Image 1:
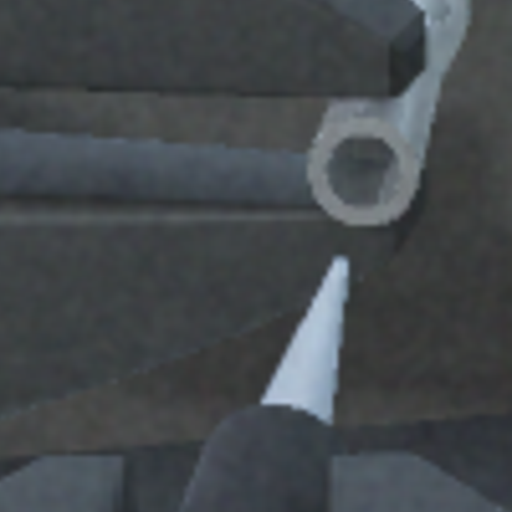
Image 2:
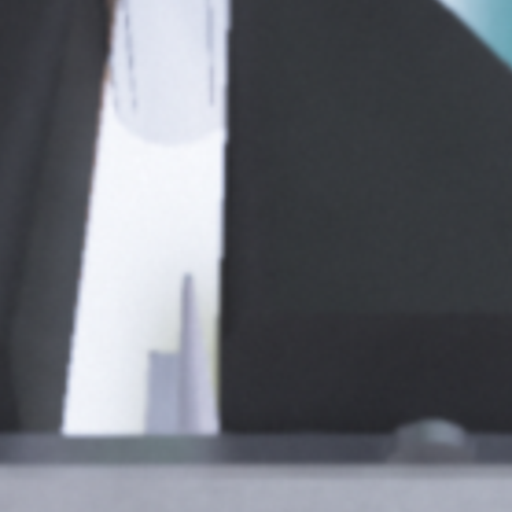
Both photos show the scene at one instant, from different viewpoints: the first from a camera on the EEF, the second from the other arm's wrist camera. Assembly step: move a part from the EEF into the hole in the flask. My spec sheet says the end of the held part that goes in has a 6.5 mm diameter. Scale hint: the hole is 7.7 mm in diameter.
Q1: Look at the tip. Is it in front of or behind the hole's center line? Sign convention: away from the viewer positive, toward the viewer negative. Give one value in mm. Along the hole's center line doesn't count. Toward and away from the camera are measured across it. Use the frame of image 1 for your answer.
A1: -0.5
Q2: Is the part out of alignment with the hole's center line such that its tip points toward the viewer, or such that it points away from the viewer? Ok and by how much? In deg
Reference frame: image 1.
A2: 0°
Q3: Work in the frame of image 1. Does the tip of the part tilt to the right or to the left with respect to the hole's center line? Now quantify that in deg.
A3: 0°
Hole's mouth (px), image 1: (363, 171)
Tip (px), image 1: (340, 264)
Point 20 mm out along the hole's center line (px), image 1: (343, 234)
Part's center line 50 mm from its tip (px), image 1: (266, 510)
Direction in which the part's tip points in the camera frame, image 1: [0.08, -0.48, 0.87]
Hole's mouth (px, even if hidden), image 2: (173, 100)
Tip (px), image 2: (187, 277)
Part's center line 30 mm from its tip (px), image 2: (195, 419)
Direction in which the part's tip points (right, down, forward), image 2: [0.00, -0.70, -0.71]
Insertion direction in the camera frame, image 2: [0.00, -0.70, -0.71]
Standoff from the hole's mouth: 29.4 mm
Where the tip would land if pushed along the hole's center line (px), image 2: (177, 95)
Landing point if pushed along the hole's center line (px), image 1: (369, 168)
